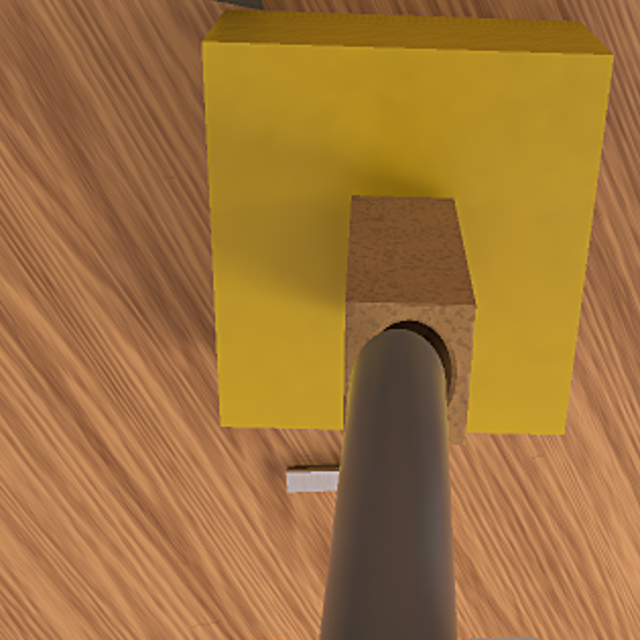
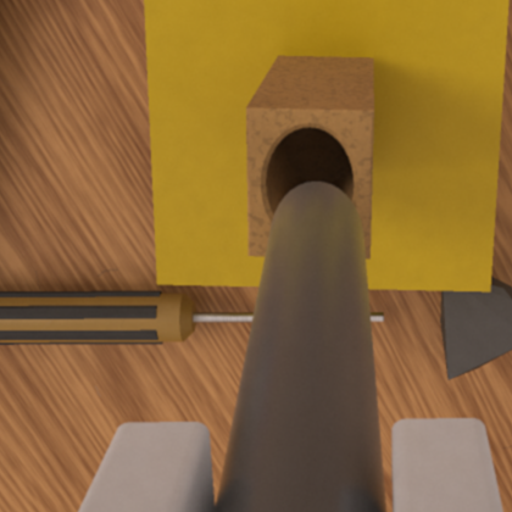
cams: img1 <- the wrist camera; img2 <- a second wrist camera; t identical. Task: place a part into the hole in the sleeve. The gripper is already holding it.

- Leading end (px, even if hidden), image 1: (398, 385)
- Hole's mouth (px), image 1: (407, 377)
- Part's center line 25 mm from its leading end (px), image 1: (395, 458)
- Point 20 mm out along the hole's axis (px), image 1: (410, 429)
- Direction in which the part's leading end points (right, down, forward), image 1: [0.03, -0.50, 0.87]
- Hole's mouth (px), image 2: (309, 185)
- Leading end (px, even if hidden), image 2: (317, 240)
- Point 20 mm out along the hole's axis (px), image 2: (302, 219)
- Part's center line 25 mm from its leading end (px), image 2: (314, 296)
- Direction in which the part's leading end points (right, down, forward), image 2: [-0.03, -0.29, 0.96]
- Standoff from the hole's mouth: 14.6 mm
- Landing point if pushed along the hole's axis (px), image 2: (321, 214)
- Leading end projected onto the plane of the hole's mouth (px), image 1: (396, 349)
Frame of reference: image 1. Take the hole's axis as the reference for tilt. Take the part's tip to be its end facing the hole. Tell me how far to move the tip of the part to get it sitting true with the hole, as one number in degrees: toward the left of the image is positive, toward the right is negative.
2°
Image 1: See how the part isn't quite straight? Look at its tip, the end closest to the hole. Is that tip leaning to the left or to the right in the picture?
Right
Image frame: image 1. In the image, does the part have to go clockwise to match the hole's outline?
Yes.
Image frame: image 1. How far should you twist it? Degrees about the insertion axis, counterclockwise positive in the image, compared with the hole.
-2
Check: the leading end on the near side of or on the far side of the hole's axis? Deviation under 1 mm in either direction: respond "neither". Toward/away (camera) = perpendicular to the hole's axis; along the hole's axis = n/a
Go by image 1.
Near side
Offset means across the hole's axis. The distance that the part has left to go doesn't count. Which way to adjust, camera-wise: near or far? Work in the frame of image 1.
Far.
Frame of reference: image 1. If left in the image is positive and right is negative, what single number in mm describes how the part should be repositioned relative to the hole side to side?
-1.8 mm
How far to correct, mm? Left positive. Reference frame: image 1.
-1.8 mm
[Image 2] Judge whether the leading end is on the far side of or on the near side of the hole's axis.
Far side
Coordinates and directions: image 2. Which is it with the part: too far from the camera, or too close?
Too far from the camera, 5.1 mm.
